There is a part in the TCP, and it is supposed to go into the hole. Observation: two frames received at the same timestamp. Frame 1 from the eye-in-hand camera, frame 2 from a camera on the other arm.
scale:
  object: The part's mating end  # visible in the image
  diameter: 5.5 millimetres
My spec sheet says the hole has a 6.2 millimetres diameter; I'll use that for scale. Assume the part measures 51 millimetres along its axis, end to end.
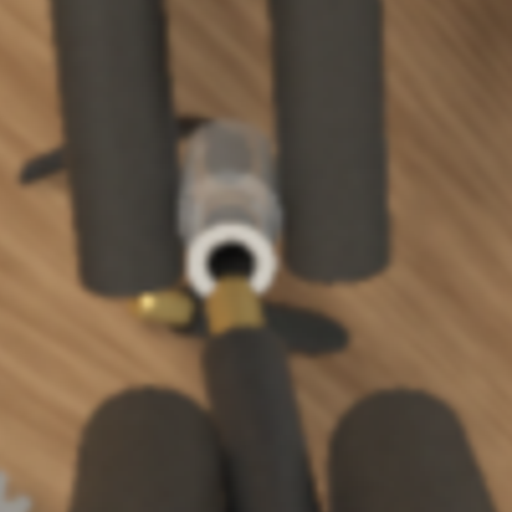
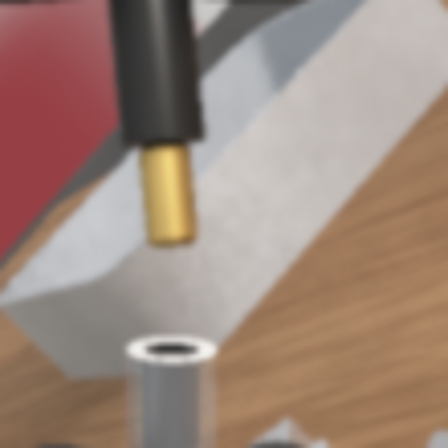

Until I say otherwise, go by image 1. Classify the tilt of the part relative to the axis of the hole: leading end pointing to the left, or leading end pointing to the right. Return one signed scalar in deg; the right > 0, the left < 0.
-6

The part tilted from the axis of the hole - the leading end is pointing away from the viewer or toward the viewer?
Toward

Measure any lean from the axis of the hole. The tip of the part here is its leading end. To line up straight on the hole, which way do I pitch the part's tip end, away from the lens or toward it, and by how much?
Away from the lens, 13°

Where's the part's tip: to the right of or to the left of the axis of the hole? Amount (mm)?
0.1 mm left

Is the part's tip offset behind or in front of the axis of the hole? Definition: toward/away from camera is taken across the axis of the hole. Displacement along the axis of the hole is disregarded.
In front
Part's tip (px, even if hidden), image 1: [231, 294]
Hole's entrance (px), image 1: [231, 264]
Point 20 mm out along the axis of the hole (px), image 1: [232, 338]
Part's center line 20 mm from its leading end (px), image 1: [254, 415]
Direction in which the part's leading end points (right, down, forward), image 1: [-0.15, -0.71, 0.69]
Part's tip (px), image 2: [173, 246]
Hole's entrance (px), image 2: [171, 349]
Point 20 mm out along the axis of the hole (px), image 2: [173, 165]
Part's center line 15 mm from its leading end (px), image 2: [159, 106]
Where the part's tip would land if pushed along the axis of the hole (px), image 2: [172, 352]
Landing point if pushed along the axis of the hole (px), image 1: [230, 253]

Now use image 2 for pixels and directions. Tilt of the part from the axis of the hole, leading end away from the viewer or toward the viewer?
Toward
